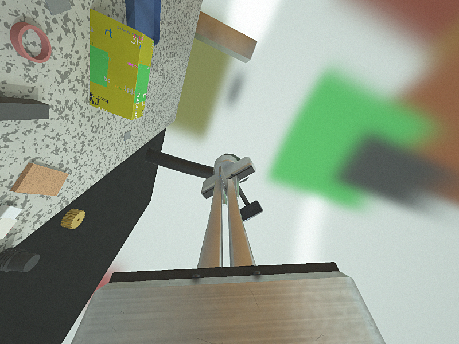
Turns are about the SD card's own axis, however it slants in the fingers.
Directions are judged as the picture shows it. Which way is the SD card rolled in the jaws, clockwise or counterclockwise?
counterclockwise
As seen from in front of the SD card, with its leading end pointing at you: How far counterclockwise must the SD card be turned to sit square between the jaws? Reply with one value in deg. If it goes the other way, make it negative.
19
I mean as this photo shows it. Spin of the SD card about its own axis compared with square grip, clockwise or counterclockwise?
counterclockwise
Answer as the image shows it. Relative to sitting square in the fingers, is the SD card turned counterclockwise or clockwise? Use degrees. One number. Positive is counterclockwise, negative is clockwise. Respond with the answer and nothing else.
19
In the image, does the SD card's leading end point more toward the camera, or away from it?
away
